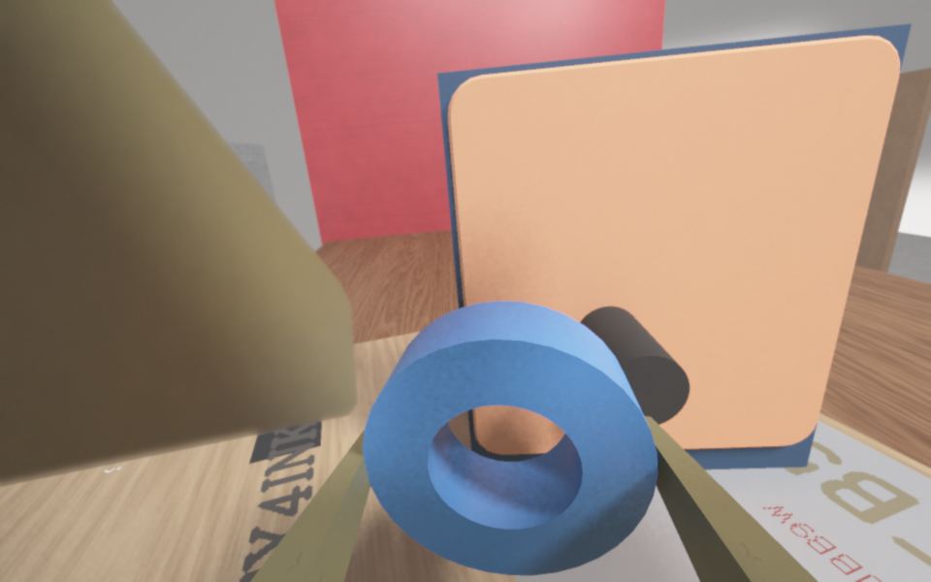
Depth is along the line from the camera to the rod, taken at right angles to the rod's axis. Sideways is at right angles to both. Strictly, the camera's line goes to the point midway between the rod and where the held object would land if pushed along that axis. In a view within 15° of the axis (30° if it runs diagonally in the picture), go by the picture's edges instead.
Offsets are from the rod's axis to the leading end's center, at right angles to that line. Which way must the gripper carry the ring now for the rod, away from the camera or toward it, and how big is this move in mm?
Away from the camera, 16 mm.
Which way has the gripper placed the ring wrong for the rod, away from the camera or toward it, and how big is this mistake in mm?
Toward the camera, 16 mm.
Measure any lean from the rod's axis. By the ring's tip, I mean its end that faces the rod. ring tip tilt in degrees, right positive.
5
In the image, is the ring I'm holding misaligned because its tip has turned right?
Yes
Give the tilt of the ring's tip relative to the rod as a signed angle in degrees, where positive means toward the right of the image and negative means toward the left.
+5°
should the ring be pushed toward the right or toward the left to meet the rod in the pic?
toward the right
